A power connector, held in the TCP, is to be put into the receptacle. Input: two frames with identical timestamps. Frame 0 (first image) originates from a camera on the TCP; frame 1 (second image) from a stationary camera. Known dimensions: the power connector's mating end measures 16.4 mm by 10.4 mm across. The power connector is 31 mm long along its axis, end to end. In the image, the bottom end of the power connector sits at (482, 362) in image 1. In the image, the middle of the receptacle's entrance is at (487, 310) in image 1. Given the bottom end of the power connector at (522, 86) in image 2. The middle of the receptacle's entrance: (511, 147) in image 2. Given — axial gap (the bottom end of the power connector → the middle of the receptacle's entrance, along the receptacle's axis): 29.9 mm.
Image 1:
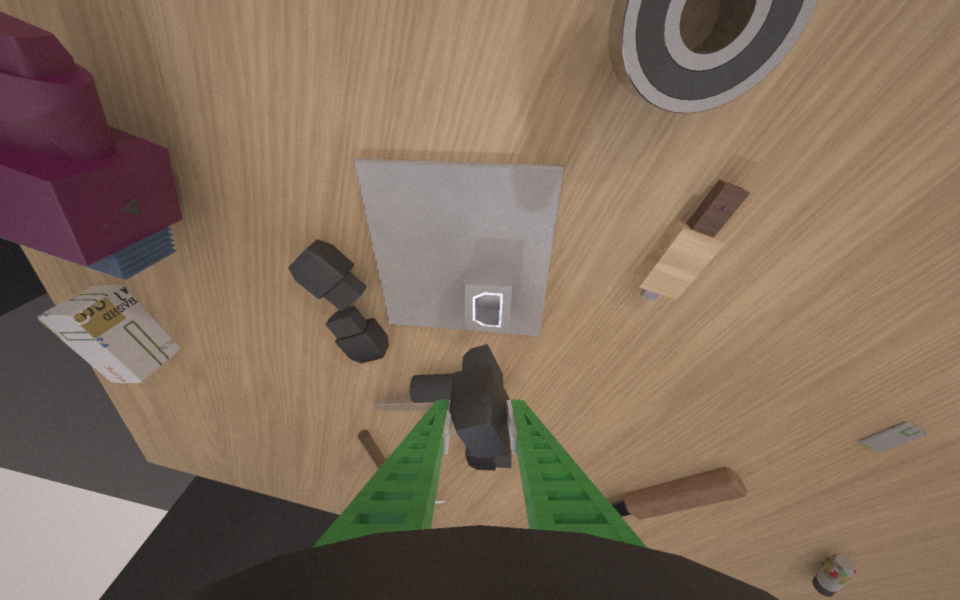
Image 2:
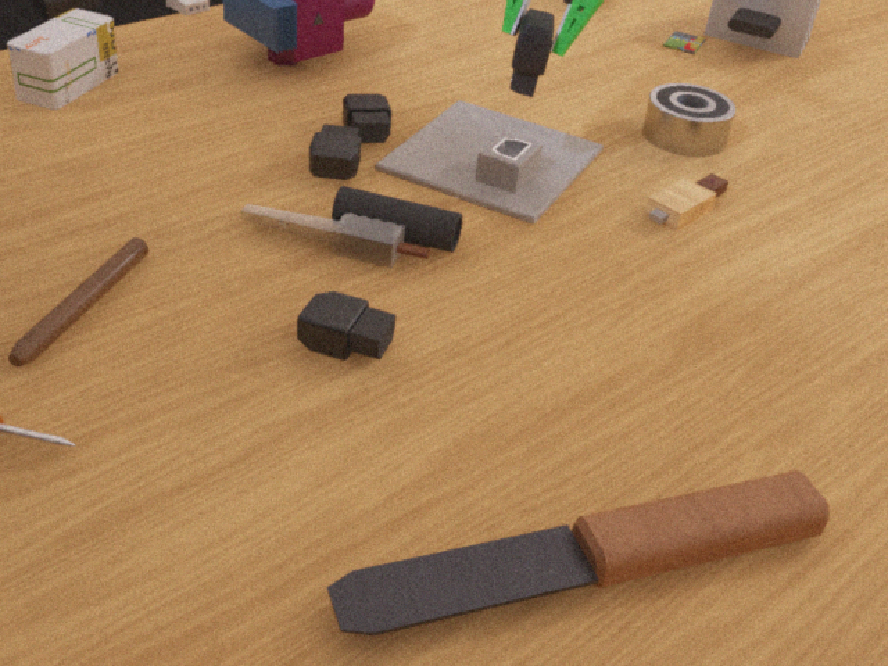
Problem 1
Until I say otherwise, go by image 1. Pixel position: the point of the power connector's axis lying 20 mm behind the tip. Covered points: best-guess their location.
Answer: (482, 409)
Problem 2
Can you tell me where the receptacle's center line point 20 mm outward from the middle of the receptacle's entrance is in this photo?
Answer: (481, 342)
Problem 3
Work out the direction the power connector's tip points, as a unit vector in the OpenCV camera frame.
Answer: [0.00, -0.60, 0.80]
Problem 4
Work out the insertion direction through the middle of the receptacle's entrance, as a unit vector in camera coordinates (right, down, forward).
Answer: [0.12, -0.60, 0.79]
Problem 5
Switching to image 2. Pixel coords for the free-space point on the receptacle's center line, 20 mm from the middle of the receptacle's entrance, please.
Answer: (516, 106)
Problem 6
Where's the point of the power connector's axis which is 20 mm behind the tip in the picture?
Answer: (533, 43)
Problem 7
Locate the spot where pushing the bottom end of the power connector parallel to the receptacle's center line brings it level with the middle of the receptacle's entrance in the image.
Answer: (513, 148)
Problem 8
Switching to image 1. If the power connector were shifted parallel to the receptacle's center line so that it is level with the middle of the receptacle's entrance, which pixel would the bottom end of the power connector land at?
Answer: (490, 310)
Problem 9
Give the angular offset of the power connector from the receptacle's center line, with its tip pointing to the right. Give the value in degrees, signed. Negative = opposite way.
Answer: -7
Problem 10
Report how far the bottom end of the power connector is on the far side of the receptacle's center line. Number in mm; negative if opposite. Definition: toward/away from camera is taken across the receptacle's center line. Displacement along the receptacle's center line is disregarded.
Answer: 0.2
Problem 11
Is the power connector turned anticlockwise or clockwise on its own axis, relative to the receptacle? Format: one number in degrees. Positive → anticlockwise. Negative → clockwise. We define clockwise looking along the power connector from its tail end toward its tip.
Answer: 21
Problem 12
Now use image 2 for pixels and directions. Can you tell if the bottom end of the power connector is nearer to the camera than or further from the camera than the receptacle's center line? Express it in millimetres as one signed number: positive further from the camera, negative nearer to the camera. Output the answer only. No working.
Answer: -0.8
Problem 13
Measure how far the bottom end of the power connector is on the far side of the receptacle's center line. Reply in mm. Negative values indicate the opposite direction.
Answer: -0.8
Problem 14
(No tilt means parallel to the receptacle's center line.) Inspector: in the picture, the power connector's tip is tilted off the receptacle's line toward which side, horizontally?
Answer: Left
